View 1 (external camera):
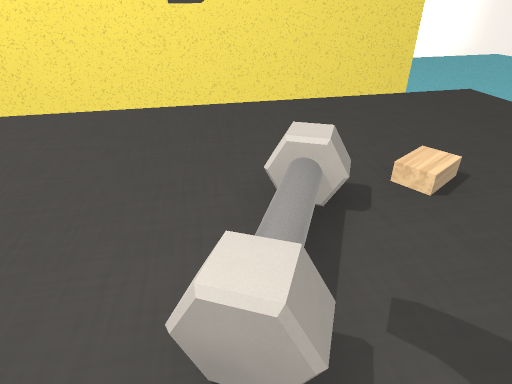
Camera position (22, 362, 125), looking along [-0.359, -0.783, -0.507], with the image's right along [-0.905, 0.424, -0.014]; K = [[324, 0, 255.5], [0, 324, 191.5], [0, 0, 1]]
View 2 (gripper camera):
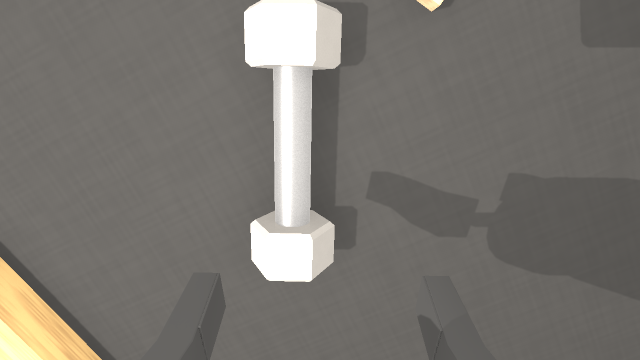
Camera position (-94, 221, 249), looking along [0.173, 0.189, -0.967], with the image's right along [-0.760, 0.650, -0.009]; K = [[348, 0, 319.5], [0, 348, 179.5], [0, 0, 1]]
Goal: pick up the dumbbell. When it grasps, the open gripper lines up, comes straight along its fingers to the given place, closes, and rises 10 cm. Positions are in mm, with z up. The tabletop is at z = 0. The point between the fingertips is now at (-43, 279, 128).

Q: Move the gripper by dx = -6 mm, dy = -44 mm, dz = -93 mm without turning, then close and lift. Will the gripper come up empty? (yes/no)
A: yes

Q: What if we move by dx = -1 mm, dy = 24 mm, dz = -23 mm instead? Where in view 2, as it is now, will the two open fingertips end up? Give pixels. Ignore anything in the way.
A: (274, 296) and (438, 298)

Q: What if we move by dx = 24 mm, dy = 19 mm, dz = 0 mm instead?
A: (214, 353) and (399, 355)

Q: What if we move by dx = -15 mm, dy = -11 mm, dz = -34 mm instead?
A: (249, 217) and (411, 219)

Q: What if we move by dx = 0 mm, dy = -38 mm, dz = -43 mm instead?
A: (194, 189) and (349, 191)

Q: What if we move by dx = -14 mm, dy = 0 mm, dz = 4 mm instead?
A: (247, 274) and (452, 277)

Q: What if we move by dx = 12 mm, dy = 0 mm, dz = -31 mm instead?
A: (223, 268) and (381, 270)

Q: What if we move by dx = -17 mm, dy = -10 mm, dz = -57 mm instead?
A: (261, 200) and (404, 202)

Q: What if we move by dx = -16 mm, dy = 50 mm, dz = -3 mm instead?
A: (335, 344) and (518, 347)
